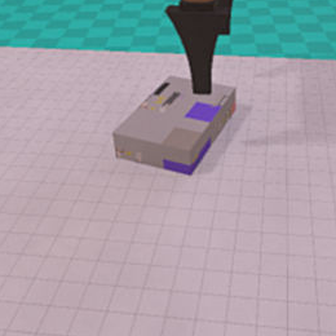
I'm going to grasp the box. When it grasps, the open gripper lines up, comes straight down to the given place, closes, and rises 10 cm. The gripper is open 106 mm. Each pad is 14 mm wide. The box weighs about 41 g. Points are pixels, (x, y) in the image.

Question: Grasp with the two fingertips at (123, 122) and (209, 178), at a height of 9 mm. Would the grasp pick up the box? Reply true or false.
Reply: true
